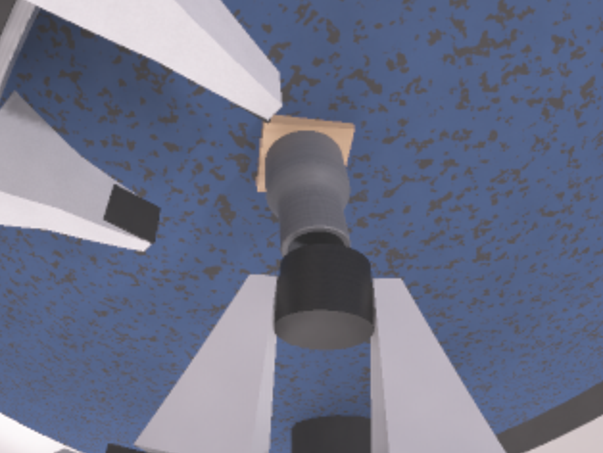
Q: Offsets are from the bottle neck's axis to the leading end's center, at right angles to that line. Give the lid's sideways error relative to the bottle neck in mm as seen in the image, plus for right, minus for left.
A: +2 mm

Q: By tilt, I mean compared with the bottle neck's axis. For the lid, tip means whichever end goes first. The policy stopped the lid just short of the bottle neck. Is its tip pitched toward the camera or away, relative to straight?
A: Its tip is pitched toward the camera.

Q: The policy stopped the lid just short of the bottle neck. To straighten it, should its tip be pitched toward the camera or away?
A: Its tip should be pitched away from the camera.

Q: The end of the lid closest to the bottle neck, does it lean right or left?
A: It leans right.

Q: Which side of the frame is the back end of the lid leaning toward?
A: Left

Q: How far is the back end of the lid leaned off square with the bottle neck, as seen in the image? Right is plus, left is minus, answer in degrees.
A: -8°
